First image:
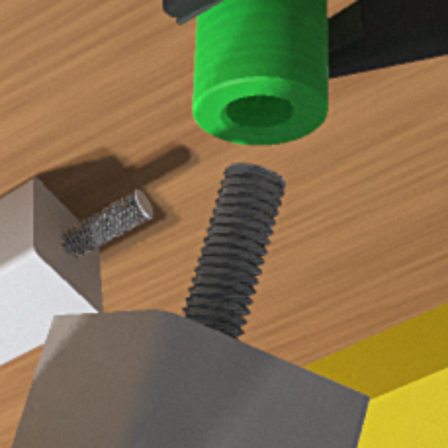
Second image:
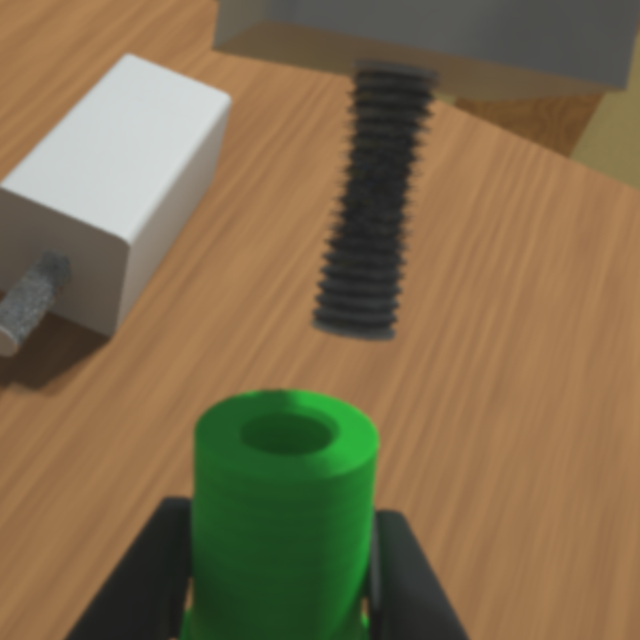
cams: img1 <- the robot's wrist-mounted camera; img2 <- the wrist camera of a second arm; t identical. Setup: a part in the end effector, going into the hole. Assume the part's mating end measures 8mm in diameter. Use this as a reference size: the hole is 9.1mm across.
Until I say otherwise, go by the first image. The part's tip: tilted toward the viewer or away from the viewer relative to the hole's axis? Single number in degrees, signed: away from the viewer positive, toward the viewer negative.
-4
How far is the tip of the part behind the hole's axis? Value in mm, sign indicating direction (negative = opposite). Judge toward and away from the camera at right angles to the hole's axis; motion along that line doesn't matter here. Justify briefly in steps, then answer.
The first image: tip at (256, 175), hole at (259, 115)
The second image: tip at (351, 332), hole at (286, 428)
Let g be the gap along the axis, d the offset away from the first image's camera, and s the offset to the right in the first image
s ≈ -0.3 mm
In the first image it looks 7.3 mm out along the axis: 0.87 g + 0.49 d = 7.3
In the second image it looks 5.4 mm across the axis (right is positive): -0.76 d - 0.64 s = 5.4
Solving: g = 12.3 mm, d = -6.9 mm
So: -6.9
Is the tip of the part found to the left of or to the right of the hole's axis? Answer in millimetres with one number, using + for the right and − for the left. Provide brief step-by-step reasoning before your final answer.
Tip at (256, 175), hole at (259, 115)
Gap along the axis ≈ 12.2 mm
Pushed straight in, it lands at (257, 88)
Its miss has a component of 2.5 px to the left
Scale that way ≈ 7.74 px/mm
Offset = 2.5 / 7.74 = 0.3 mm
So: -0.3
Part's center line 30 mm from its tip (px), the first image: (186, 411)
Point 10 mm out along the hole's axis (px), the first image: (258, 183)
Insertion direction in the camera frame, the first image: [0.06, -0.94, 0.32]
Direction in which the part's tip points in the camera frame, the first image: [0.29, -0.93, 0.22]
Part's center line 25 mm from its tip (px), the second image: (400, 46)
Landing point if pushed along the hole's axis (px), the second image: (342, 452)
